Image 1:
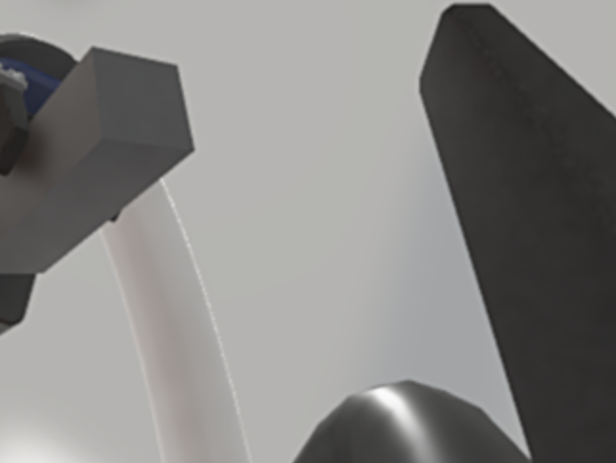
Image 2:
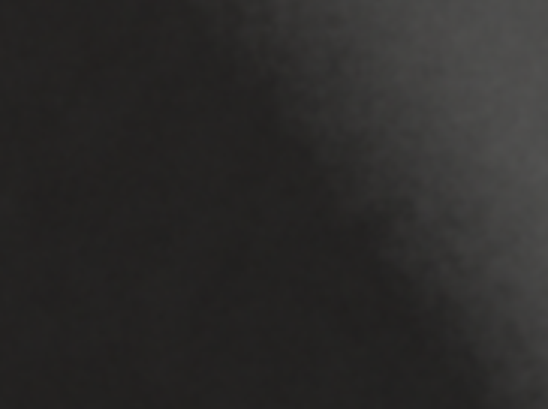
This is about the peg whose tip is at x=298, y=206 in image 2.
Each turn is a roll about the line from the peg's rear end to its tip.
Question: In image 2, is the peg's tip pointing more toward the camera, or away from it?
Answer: Away
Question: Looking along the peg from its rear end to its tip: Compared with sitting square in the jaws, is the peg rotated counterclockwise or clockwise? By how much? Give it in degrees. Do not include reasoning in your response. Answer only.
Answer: Clockwise, 18°
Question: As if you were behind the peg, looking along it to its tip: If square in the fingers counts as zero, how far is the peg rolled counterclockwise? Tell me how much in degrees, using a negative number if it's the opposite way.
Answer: -18
